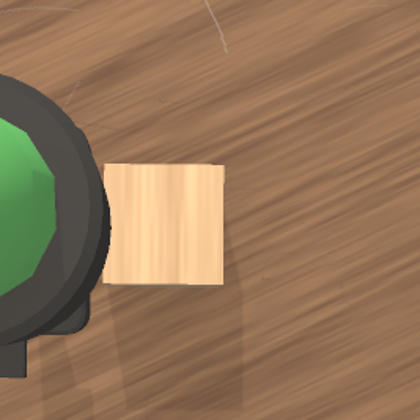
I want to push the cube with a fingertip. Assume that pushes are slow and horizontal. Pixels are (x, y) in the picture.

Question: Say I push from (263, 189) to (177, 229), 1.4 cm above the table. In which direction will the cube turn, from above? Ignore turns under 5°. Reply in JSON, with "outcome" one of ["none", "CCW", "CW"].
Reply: {"outcome": "none"}
